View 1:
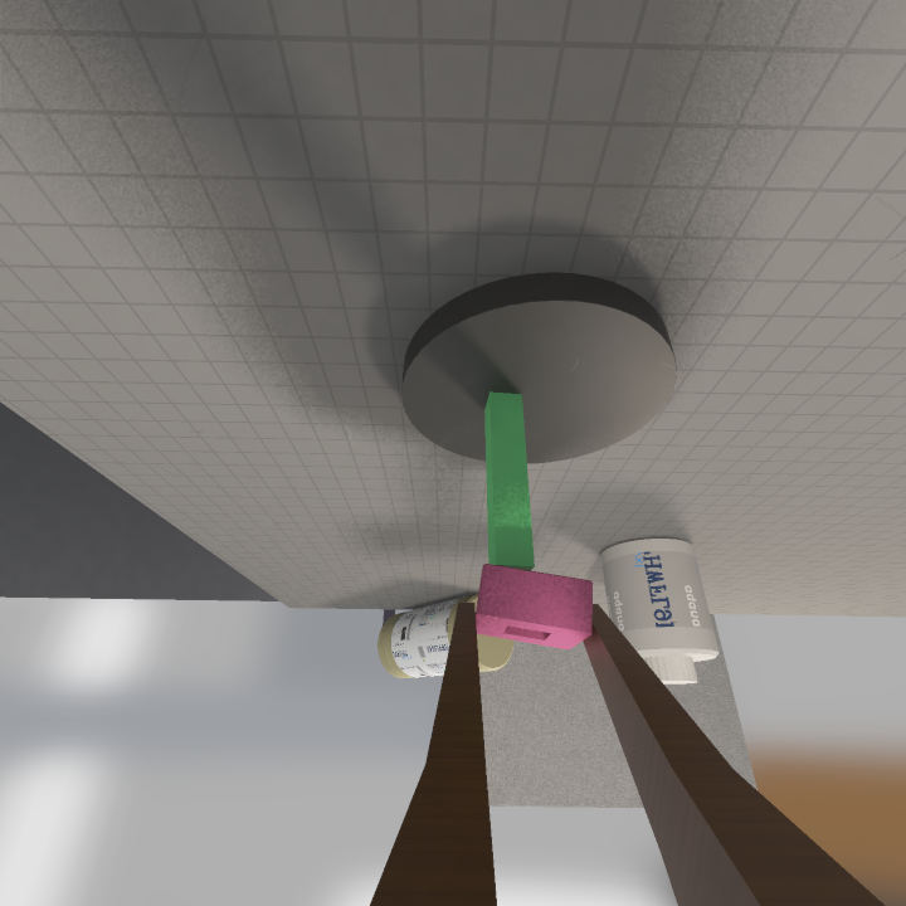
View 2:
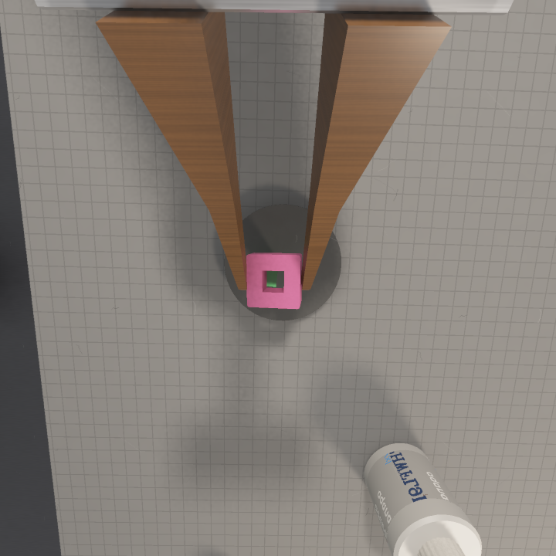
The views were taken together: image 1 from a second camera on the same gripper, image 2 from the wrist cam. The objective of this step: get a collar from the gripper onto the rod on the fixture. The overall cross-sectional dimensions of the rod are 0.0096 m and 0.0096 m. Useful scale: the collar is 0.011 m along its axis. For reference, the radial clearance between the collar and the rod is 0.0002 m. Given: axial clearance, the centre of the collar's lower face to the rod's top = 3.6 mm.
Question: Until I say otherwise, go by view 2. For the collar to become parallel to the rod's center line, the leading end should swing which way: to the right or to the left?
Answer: Left

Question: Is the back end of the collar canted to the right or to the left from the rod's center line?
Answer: Left

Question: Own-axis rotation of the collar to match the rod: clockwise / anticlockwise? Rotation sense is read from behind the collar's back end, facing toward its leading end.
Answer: Clockwise

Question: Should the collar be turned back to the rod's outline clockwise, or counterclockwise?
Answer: clockwise

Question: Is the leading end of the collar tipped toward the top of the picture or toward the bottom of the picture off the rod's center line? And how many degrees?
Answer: 1° down

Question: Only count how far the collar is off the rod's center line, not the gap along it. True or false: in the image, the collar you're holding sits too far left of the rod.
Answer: False
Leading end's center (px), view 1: [530, 585]
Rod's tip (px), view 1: [511, 571]
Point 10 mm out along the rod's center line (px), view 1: [513, 612]
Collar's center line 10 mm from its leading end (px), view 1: [527, 627]
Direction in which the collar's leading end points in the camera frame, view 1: [0.17, -0.85, 0.49]
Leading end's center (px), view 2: [276, 278]
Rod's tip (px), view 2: [267, 276]
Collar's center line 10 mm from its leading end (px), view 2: [273, 281]
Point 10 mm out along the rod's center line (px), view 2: [267, 280]
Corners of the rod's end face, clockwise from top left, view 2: [259, 266], [277, 268], [275, 287], [257, 285]
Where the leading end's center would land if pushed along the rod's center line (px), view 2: [276, 276]
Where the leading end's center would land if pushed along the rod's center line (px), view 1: [529, 571]

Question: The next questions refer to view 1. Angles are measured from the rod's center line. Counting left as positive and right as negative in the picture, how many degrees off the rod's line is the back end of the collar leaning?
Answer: 9°
